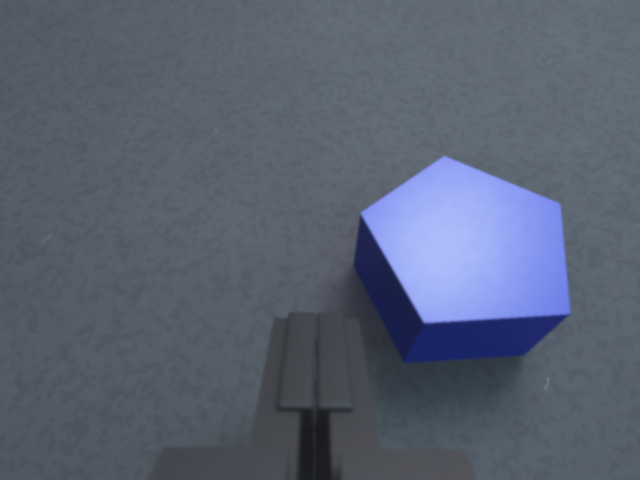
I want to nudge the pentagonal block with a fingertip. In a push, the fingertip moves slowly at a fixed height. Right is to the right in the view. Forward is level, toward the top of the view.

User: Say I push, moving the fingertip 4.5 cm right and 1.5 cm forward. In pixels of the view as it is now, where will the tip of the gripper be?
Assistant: (484, 299)

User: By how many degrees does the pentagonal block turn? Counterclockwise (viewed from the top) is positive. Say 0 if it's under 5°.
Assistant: 36

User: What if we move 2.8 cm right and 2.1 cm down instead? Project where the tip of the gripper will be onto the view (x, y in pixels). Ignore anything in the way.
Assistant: (411, 377)

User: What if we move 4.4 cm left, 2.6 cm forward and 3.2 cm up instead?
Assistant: (118, 183)
